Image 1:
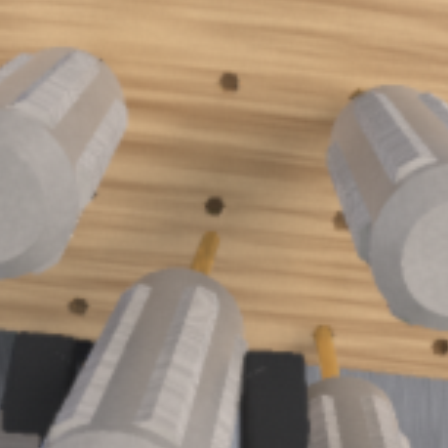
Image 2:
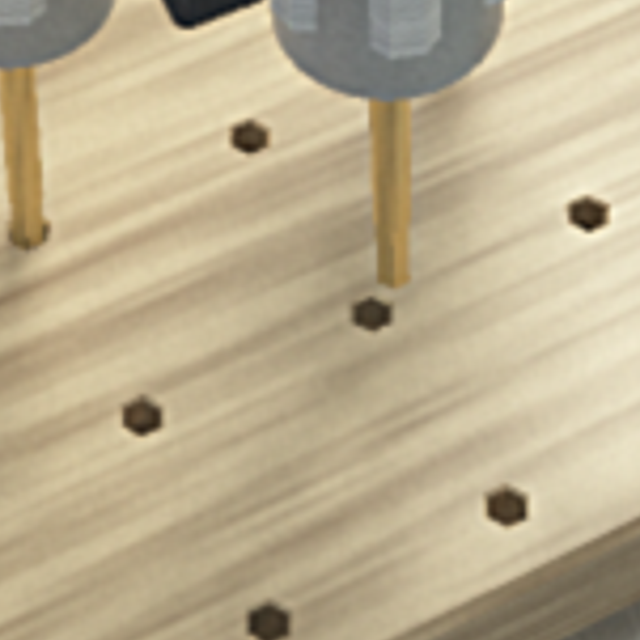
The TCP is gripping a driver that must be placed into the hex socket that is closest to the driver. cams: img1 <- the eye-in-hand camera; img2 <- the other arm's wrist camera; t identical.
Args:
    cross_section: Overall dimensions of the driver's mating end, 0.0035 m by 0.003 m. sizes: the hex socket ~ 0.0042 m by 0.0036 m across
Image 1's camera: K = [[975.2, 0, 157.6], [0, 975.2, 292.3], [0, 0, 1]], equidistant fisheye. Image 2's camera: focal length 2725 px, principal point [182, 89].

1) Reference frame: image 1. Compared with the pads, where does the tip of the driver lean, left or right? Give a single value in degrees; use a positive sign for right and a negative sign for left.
+8

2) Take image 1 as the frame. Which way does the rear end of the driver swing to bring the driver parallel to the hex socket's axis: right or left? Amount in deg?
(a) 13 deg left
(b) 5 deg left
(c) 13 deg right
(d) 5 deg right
d

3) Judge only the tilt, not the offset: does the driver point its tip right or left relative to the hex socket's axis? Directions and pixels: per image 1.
Right

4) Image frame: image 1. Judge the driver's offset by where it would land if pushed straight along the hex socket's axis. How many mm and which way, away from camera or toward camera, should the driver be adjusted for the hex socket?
3 mm toward the camera.

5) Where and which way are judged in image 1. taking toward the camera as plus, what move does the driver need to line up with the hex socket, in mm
+3 mm

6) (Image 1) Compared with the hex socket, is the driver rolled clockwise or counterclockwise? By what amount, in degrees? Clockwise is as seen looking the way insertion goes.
Hard to tell from this view: somewhere between 5 deg clockwise and 26 deg counterclockwise. A closer look or another angle would help.
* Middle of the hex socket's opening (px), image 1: [214, 206]
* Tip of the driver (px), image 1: [211, 238]
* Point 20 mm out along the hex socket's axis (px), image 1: [212, 240]
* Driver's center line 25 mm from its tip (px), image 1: [193, 288]
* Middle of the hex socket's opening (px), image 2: [371, 312]
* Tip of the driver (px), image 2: [393, 275]
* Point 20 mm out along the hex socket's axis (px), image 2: [383, 189]
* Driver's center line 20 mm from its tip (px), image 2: [390, 154]
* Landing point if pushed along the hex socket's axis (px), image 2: [387, 336]
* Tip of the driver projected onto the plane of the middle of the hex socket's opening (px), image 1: [212, 221]

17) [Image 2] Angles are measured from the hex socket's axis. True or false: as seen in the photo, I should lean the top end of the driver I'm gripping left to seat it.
False

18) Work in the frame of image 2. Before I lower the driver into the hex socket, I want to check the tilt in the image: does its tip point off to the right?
Yes

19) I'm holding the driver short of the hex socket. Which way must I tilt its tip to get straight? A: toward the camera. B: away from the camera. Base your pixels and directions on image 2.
A
